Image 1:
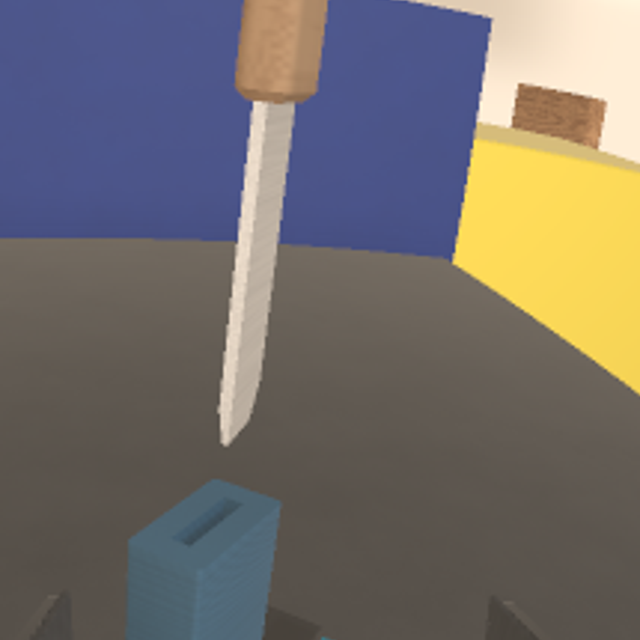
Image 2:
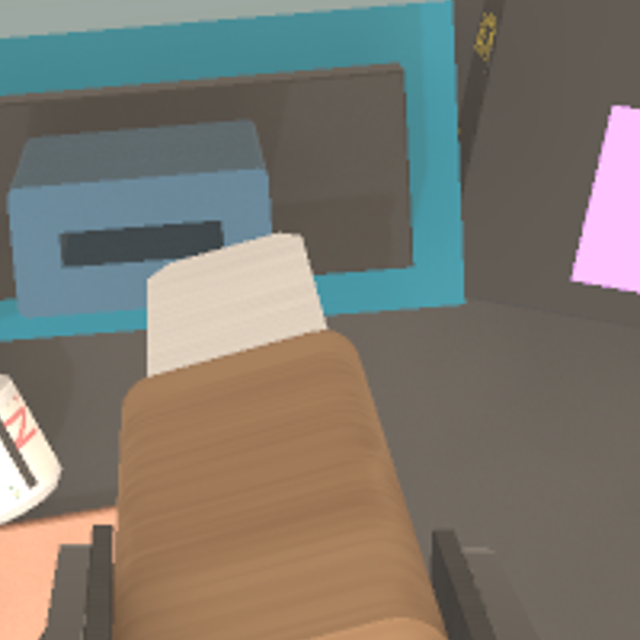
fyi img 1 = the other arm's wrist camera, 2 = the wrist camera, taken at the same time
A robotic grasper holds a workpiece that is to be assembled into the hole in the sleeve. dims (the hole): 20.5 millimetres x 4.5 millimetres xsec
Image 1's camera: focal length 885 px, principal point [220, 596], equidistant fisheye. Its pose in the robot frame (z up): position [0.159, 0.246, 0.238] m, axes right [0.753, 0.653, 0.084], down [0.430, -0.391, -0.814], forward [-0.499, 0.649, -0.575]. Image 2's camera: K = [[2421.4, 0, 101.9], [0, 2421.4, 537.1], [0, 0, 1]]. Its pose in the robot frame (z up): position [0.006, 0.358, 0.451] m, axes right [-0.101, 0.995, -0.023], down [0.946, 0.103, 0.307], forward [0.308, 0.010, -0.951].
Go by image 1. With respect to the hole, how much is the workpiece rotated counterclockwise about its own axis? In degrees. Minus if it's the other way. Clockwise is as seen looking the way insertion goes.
11

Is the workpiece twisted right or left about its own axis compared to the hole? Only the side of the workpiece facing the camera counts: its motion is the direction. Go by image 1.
right

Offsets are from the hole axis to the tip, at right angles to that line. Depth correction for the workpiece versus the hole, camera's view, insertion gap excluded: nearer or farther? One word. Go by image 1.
nearer

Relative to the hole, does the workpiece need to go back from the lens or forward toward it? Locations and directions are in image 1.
Forward toward the lens, 9.5 mm.

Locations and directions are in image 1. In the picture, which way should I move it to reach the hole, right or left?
left

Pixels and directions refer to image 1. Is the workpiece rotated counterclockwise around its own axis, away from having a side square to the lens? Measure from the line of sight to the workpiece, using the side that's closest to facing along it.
no
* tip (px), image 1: [236, 431]
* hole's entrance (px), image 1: [208, 520]
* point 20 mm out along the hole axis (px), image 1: [216, 427]
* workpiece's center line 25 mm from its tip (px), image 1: [250, 310]
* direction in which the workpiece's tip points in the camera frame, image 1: [-0.10, 0.81, 0.58]
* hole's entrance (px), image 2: [141, 244]
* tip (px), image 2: [225, 252]
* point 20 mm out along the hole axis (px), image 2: [140, 276]
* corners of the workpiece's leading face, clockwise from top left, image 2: [169, 263], [278, 232], [281, 242], [172, 272]
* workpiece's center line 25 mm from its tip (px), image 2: [231, 301]
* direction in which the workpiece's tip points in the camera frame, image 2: [0.02, -0.32, 0.95]
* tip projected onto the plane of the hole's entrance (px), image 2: [222, 228]
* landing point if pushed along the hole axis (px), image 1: [229, 499]

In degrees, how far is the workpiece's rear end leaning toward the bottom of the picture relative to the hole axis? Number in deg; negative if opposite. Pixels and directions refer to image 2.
1

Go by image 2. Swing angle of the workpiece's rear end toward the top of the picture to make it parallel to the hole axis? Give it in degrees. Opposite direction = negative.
1
